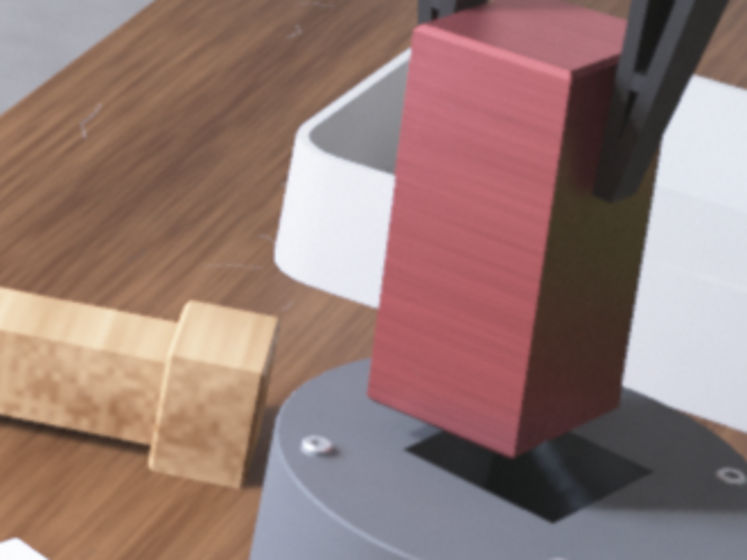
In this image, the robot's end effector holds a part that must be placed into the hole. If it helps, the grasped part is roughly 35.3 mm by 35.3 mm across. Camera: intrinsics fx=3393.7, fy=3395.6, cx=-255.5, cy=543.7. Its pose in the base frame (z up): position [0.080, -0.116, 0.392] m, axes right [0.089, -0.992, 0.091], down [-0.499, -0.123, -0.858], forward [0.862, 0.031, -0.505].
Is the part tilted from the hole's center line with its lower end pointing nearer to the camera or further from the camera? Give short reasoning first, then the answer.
If it were straight, the part would be seen about 64° from end-on
It's seen about 66° from end-on
Its top leans 66 - 64 = 2° further from the camera, so its lower end points nearer to the camera
Final answer: nearer

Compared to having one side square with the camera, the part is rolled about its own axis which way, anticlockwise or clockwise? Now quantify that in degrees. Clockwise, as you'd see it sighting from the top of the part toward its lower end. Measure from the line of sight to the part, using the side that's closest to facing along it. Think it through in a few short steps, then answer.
Across its lower end, its midline runs from (424, 380) to (560, 435)
Square to the camera, that would run from (408, 396) to (576, 418)
So it's rolled about 33° clockwise
Final answer: clockwise, 33°

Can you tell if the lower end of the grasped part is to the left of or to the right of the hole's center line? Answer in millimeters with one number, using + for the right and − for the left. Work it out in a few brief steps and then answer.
Lower end at (491, 407), hole at (528, 460)
Gap along the axis ≈ 8.7 mm
Pushed straight in, it lands at (483, 445)
Its miss has a component of 47.7 px to the left
Scale that way ≈ 5.13 px/mm
Offset = 47.7 / 5.13 = 9.3 mm
Final answer: -9.3

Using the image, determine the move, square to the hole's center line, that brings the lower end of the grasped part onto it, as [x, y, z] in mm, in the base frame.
[-4.1, -8.6, 0.0]

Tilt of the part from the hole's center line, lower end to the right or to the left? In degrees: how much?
right, 4°

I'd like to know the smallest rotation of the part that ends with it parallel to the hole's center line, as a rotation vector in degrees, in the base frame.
[4, -3, 0]

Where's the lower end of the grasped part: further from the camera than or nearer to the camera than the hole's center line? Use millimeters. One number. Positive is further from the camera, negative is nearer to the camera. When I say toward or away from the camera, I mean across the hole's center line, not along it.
2.3
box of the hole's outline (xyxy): [402, 400, 654, 524]
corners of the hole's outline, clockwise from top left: (402, 449), (505, 400), (654, 471), (552, 524)
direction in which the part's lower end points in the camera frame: [-0.03, 0.89, 0.46]
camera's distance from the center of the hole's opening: 69.3 cm
